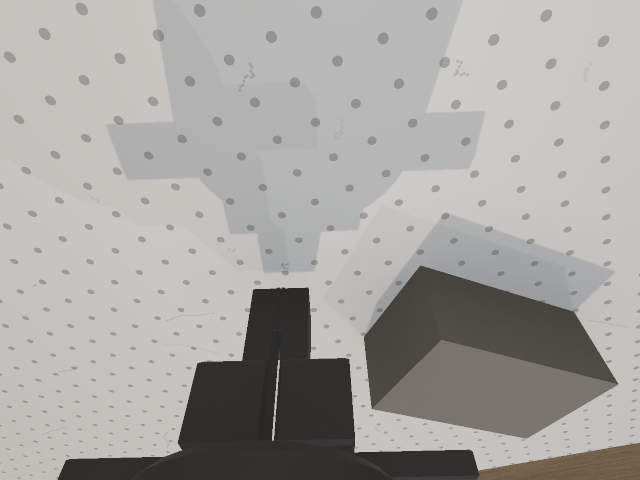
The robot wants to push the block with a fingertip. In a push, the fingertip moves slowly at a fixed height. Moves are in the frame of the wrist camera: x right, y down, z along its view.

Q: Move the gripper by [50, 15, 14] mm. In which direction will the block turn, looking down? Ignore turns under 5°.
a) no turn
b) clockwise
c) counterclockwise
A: a
